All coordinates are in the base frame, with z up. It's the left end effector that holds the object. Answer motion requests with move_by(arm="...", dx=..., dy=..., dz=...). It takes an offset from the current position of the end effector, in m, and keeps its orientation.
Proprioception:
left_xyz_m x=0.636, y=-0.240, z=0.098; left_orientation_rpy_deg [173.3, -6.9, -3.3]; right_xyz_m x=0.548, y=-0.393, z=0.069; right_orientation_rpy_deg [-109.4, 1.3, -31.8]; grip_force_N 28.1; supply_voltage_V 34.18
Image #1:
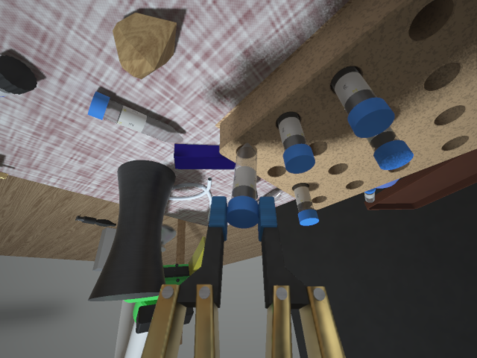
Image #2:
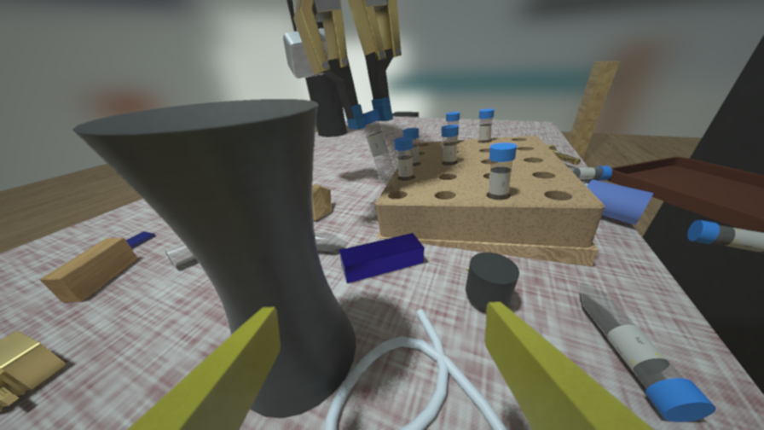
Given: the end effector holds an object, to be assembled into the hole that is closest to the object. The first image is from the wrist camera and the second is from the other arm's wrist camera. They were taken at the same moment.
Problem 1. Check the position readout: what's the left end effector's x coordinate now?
0.636
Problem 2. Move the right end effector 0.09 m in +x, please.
move_by(arm="right", dx=0.090, dy=0.000, dz=0.000)
